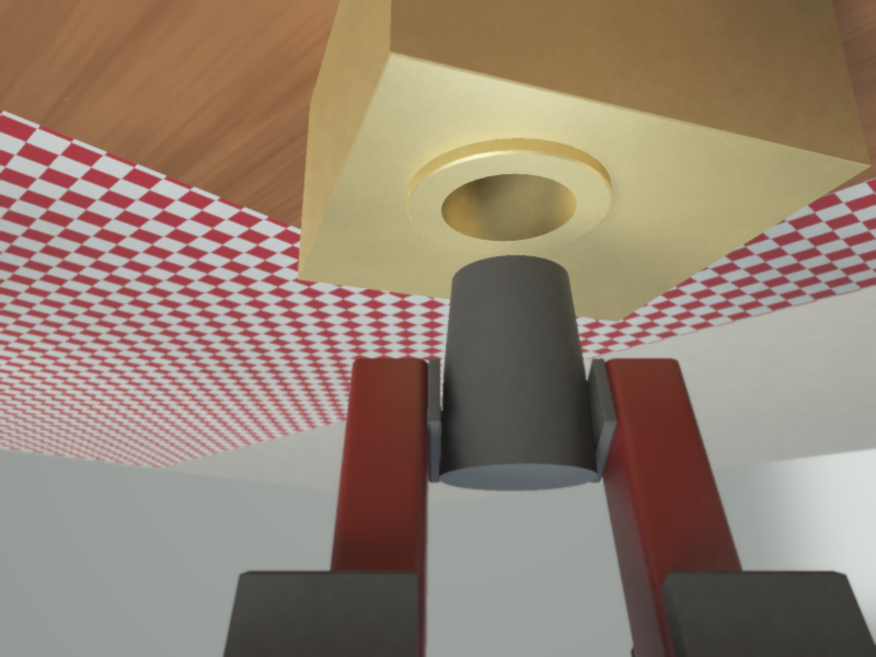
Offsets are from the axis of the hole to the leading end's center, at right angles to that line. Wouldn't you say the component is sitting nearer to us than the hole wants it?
No
